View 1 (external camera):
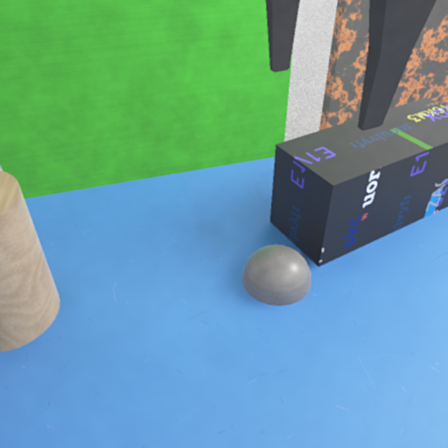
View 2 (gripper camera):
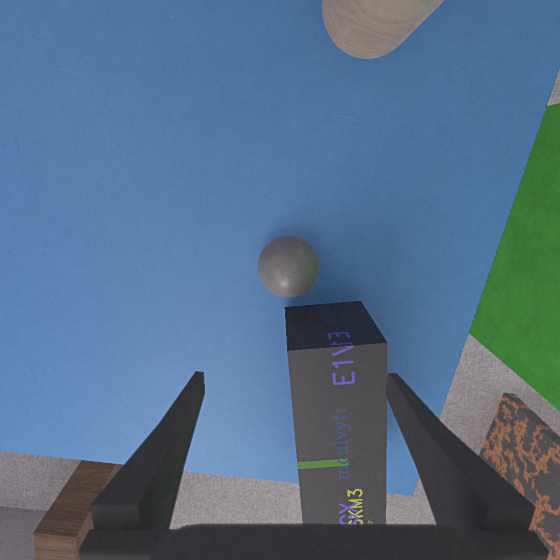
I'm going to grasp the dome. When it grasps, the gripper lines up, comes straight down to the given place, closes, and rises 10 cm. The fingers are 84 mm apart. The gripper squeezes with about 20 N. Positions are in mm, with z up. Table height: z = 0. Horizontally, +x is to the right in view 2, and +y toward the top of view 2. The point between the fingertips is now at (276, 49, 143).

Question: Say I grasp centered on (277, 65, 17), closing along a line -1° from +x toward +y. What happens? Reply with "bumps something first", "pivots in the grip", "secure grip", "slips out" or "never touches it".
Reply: slips out
